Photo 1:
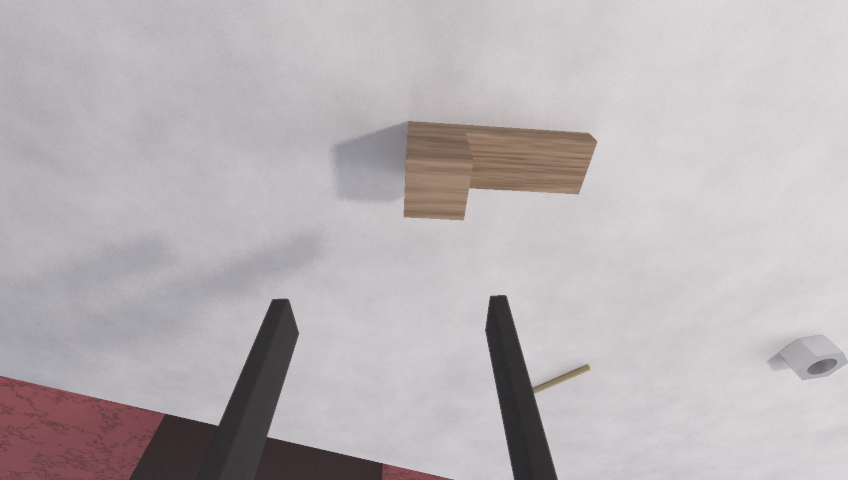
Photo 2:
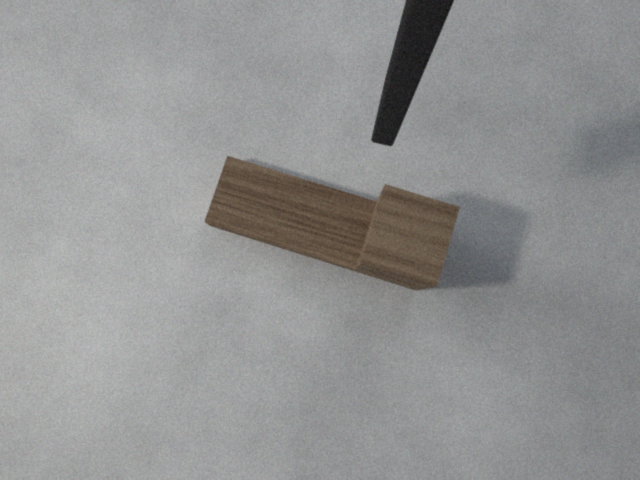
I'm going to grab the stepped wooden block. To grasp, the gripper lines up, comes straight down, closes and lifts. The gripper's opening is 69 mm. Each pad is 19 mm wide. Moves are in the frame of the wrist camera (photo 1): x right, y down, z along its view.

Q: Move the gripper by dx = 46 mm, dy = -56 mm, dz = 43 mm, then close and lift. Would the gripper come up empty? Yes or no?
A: Yes

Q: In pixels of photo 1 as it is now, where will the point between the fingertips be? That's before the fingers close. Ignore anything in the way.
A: (496, 178)

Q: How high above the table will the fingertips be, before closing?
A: 28 mm
